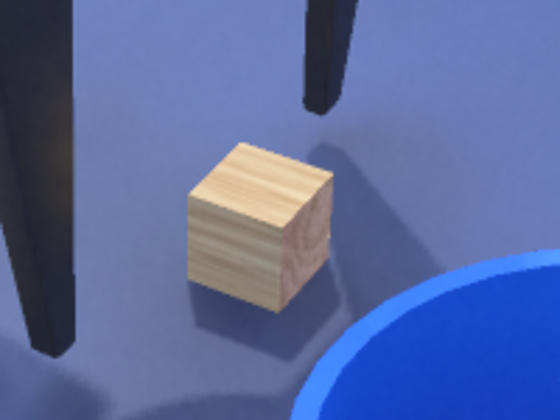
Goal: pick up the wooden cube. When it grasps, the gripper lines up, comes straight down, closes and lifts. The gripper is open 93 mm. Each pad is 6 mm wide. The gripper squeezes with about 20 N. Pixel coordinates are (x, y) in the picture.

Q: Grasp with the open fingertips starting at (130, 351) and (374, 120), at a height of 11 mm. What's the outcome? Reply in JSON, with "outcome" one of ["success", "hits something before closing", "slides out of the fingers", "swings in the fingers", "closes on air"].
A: {"outcome": "success"}
